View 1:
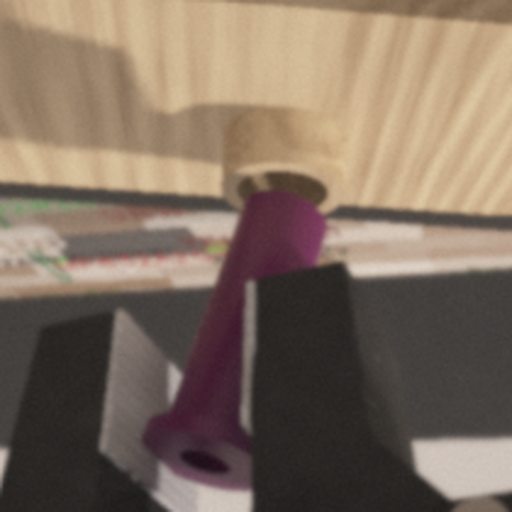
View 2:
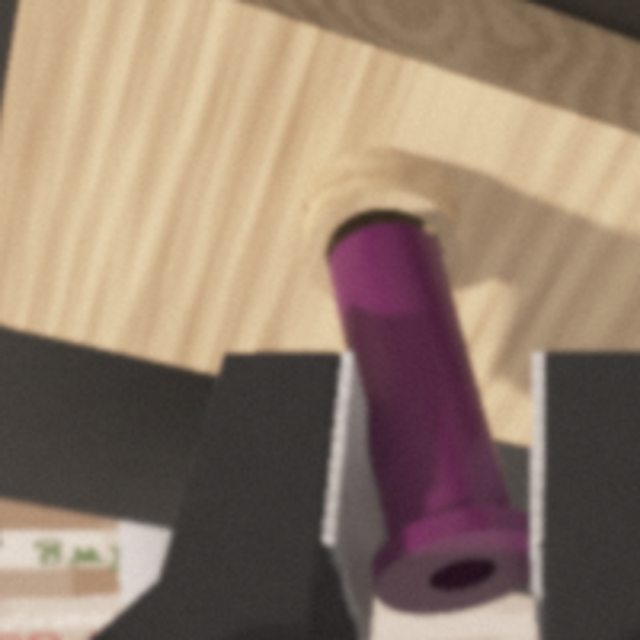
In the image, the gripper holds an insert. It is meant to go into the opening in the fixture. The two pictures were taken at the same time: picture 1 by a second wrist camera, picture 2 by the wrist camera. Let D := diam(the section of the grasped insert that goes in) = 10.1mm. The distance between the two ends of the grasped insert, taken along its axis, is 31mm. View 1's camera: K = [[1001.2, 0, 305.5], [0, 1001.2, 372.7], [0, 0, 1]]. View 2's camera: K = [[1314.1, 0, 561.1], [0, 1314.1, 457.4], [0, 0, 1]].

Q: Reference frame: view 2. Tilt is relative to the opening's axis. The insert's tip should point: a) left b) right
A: b

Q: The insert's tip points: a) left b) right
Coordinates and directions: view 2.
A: a

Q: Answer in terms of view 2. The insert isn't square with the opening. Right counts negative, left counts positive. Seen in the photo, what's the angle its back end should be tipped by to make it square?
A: 9°

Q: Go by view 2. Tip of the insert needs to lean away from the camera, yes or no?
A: Yes

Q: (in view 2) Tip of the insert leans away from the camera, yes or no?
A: No

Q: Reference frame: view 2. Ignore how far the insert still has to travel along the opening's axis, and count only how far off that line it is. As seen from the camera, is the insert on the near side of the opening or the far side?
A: near

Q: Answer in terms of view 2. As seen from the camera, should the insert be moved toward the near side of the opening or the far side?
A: far

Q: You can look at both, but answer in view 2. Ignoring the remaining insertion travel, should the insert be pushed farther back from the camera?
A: Yes.
